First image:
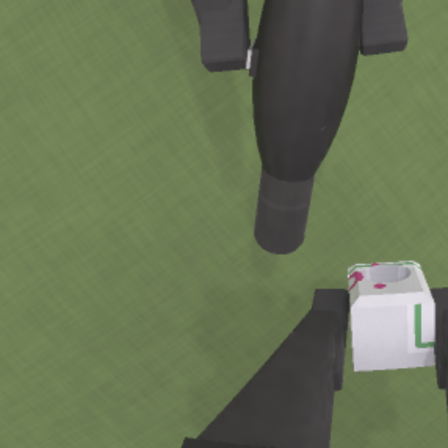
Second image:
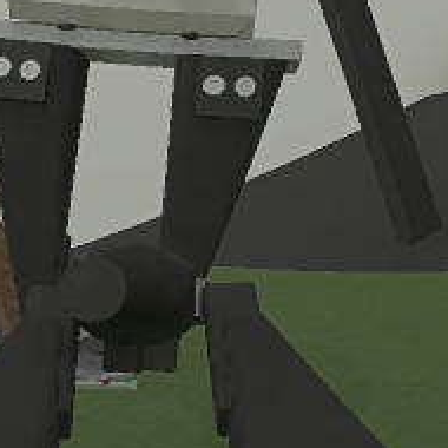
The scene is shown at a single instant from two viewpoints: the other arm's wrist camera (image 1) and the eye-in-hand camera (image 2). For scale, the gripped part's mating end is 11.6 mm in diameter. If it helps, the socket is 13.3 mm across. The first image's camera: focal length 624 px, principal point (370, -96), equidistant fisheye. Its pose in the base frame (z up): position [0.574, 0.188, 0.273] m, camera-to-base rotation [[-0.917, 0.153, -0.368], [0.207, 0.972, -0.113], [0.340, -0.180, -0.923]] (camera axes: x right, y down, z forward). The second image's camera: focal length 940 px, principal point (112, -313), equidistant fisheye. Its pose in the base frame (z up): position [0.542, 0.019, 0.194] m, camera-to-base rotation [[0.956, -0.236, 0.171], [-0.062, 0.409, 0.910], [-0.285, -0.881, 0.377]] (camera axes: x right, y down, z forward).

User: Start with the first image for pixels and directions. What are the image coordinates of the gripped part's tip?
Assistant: (278, 241)

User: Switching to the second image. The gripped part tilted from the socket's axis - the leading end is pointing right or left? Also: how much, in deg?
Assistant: 15° right

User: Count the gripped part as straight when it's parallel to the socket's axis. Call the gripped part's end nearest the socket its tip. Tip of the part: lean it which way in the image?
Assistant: Left

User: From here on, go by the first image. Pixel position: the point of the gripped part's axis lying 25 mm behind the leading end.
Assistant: (291, 153)

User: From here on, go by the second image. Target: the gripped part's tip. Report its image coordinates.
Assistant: (196, 302)

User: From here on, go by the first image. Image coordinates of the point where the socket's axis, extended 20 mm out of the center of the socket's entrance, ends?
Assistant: (384, 206)

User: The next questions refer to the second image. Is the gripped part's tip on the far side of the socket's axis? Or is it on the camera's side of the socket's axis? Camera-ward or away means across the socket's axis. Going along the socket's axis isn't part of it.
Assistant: camera's side

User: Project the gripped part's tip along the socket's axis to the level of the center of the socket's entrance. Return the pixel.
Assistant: (199, 282)

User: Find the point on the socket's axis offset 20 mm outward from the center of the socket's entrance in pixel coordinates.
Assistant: (83, 384)

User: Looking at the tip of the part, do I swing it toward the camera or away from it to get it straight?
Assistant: Toward

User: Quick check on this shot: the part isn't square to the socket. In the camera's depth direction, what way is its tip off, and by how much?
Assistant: Away from the camera, 15°

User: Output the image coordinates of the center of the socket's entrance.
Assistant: (95, 357)

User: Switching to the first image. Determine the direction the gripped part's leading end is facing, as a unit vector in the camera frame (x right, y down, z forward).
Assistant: [-0.17, 0.98, 0.12]

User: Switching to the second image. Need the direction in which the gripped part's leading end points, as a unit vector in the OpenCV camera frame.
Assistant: [0.30, 0.61, 0.74]

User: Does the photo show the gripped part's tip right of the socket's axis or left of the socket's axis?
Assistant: right

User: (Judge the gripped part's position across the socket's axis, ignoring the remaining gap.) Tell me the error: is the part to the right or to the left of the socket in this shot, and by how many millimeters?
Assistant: To the right, 20 millimeters

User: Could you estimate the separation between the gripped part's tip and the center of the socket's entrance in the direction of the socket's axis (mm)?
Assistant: 19

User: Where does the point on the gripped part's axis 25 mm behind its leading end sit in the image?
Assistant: (170, 299)

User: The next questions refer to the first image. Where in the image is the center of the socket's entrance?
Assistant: (386, 273)

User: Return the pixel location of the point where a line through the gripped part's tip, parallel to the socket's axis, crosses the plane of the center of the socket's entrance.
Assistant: (282, 310)
